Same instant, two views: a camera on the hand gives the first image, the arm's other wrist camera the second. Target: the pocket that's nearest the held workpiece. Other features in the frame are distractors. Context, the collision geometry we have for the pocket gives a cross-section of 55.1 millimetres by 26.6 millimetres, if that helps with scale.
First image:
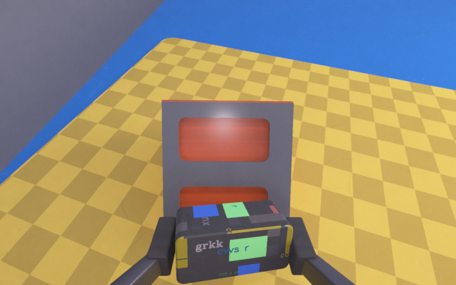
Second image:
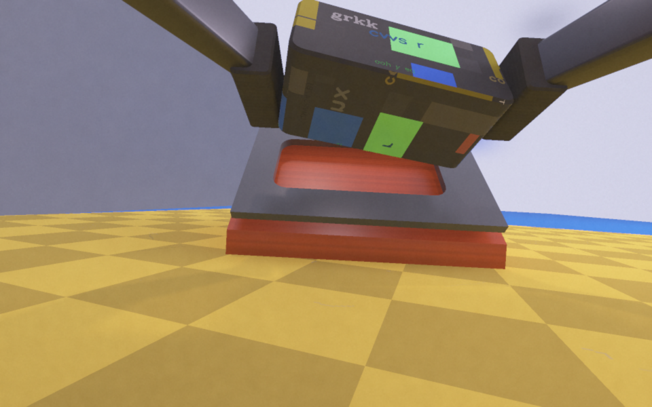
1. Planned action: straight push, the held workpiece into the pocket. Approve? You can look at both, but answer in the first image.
Not yet. Swing the held workpiece's tail end 11 deg left and 10 deg towards the camera, pivoting on its leading end. Shift the held workpiece 1.6 mm left and 1.7 mm towards the camera. Then push it straight in.
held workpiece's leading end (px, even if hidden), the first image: [226, 222]
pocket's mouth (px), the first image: [223, 207]
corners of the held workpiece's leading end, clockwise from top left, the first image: [177, 207], [272, 200], [269, 235], [178, 245]
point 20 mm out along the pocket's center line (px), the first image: [223, 222]
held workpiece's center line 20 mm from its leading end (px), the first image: [235, 248]
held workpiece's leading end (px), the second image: [370, 124]
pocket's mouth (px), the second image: [358, 164]
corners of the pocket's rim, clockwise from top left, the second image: [282, 138], [431, 146], [449, 196], [270, 186]
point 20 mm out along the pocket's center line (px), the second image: [366, 110]
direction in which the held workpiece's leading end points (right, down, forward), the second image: [-0.22, 0.55, 0.80]
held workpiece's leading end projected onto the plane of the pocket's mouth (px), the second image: [363, 168]
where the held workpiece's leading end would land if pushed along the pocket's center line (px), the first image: [226, 210]
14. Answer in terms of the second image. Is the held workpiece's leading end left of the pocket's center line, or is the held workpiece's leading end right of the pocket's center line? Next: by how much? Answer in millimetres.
right, 1.9 mm
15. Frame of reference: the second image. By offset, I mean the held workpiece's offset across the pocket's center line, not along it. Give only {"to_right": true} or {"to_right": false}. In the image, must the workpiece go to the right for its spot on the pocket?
{"to_right": false}
